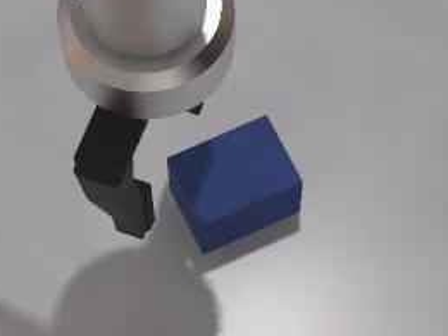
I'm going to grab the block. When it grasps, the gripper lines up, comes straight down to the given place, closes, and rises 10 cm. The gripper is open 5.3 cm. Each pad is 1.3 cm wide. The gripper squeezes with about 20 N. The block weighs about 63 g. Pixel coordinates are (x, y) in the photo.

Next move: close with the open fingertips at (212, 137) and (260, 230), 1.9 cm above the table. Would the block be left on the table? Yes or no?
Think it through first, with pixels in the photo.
Way in: clear.
The fingers overlap it by 1.7 cm from their tips.
Width at the pads: 3.7 cm
Once gripped, the pads press on it head-on.
Weight: about 63 g
Center of mass: (234, 185), 0.1 cm horizontally from the middle of where it's gripped
The pads can hold that.
Answer: No
